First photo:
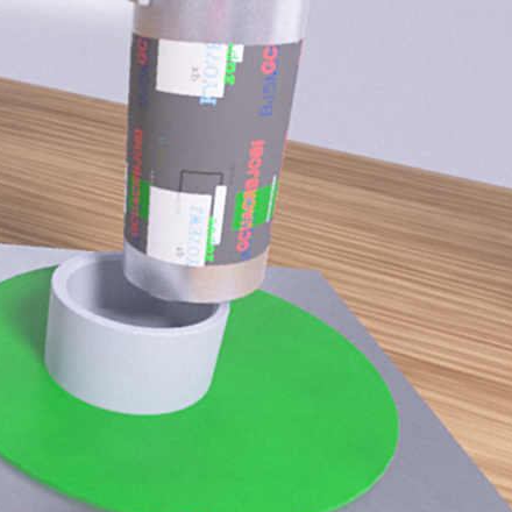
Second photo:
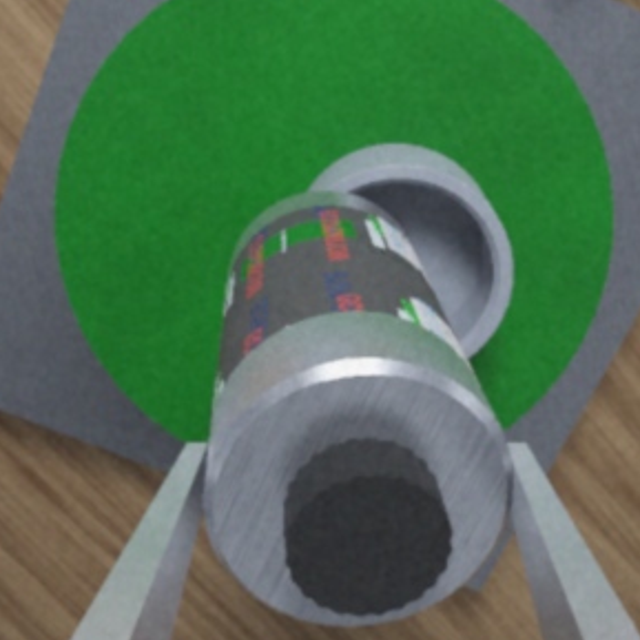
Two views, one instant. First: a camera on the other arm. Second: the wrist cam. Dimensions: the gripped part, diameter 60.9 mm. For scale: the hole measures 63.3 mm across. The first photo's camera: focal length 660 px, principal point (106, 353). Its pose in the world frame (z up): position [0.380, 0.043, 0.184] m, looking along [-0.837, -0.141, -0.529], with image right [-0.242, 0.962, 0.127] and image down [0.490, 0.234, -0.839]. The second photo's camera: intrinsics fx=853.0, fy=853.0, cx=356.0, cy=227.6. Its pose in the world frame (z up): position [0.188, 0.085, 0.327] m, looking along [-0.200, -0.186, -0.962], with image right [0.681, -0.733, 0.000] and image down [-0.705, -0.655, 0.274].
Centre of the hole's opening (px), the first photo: (141, 288)
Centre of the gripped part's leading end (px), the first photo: (191, 272)
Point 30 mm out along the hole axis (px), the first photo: (152, 220)
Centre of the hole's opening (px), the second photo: (398, 277)
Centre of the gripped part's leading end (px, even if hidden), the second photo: (323, 279)
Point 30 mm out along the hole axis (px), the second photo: (403, 311)
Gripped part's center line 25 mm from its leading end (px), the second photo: (328, 310)
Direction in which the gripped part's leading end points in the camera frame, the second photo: [-0.10, -0.31, 0.95]
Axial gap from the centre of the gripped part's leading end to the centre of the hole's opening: 5 mm
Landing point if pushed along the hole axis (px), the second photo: (323, 274)
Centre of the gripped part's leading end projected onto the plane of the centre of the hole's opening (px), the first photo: (189, 282)
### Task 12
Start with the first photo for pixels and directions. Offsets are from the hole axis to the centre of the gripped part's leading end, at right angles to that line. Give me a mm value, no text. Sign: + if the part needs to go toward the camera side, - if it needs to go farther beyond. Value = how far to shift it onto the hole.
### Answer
14
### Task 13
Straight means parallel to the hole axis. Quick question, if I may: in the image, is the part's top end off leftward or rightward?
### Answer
It is off 6° leftward.
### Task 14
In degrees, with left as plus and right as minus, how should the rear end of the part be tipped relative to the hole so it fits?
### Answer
-6°
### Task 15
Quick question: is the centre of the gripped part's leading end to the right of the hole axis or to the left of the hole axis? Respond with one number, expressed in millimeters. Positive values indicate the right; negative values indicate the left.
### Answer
+20
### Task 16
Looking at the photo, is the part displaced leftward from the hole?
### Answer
No
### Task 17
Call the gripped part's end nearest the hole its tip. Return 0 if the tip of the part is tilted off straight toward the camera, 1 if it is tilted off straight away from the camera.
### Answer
1
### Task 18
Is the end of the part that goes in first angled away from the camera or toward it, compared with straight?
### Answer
away
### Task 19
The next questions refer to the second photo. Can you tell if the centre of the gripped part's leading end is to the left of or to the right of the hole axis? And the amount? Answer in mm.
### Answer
25 mm left
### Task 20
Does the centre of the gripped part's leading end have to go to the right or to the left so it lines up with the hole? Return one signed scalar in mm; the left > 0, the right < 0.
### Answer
-25
